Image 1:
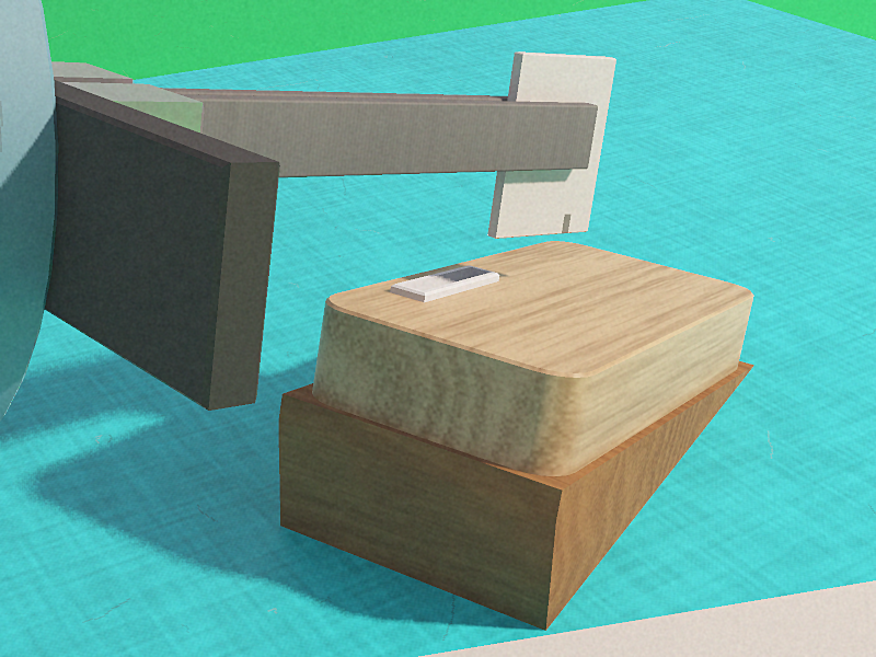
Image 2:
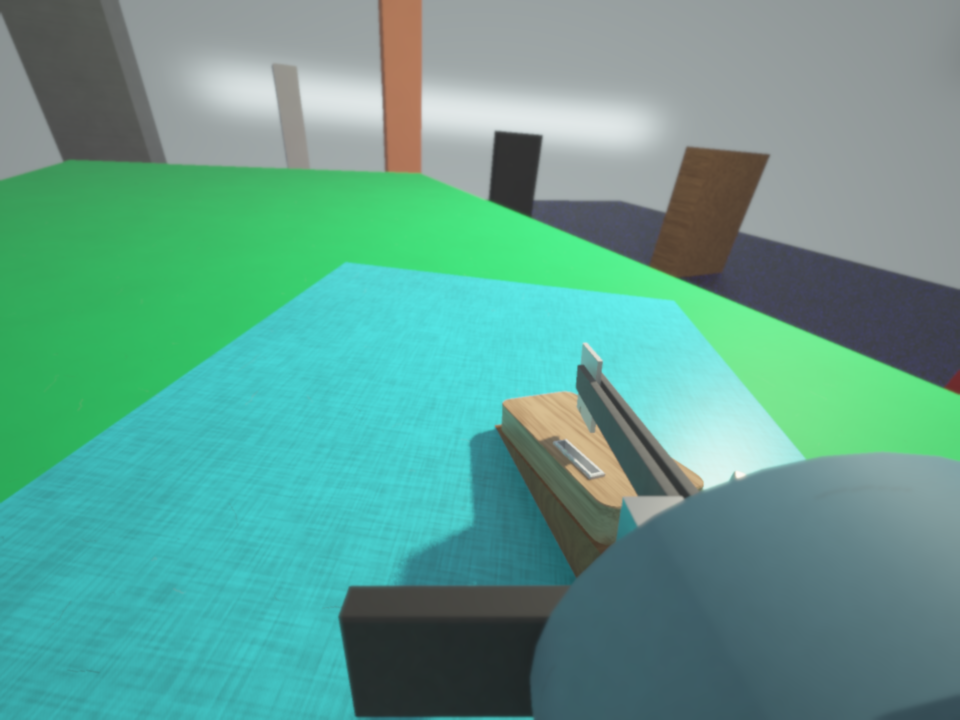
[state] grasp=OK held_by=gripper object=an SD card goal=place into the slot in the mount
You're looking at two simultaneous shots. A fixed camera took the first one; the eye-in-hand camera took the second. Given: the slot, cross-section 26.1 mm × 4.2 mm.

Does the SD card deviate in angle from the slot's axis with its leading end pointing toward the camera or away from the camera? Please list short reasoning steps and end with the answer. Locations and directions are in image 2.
If it were straight, the SD card would be seen about 65° from end-on
It's seen about 63° from end-on
Its back end leans 65 - 63 = 2° toward the camera, so its leading end points away from the camera
Final answer: away

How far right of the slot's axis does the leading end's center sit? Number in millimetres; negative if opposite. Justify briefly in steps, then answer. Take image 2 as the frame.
Leading end at (585, 419), slot at (577, 455)
Gap along the axis ≈ 9.5 mm
Pushed straight in, it lands at (583, 438)
Its miss has a component of 4.5 px right
Scale that way ≈ 2.39 px/mm
Offset = 4.5 / 2.39 = 1.9 mm
Final answer: 1.9

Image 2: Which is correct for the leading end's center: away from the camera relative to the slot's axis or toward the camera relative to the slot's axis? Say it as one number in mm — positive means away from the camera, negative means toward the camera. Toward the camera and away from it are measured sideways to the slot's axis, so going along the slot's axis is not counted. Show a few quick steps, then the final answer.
Image 2: leading end at (585, 419), slot at (577, 455)
Image 1: leading end at (538, 233), slot at (448, 278)
Let g be the gap along the axis, d the offset away from image 2's camera, and s the offset to the right in image 2
s ≈ 1.9 mm
In image 2 it looks 16.2 mm out along the axis: 0.86 g + 0.5 d = 16.2
In image 1 it looks 14.8 mm across the axis (right is positive): 0.88 d + 0.48 s = 14.8
Solving: g = 9.7 mm, d = 15.8 mm
Final answer: 15.8

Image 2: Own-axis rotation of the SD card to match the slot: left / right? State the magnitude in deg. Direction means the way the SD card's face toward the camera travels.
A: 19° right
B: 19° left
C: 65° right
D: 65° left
A

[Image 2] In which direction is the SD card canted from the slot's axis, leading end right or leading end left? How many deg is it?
left, 1°

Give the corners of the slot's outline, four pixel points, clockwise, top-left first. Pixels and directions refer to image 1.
(401, 284), (471, 266), (490, 272), (422, 290)

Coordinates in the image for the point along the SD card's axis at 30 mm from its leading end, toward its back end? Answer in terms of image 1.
(565, 66)

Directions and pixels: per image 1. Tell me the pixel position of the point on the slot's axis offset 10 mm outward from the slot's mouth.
(457, 223)

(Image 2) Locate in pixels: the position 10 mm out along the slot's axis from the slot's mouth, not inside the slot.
(579, 434)

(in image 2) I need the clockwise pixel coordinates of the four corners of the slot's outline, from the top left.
(557, 441), (565, 440), (600, 471), (591, 473)

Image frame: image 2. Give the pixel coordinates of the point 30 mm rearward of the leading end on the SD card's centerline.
(591, 355)

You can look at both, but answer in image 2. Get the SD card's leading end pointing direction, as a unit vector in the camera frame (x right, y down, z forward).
[0.00, 0.94, 0.33]

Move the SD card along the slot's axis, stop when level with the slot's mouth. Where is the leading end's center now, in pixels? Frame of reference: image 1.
(529, 284)

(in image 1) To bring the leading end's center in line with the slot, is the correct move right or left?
left

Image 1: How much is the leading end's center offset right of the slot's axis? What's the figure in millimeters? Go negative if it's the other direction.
14.6

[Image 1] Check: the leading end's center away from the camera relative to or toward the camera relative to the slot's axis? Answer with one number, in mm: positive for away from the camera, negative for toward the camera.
6.4

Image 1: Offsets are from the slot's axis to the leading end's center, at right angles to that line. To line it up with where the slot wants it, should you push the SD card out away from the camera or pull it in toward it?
Pull in
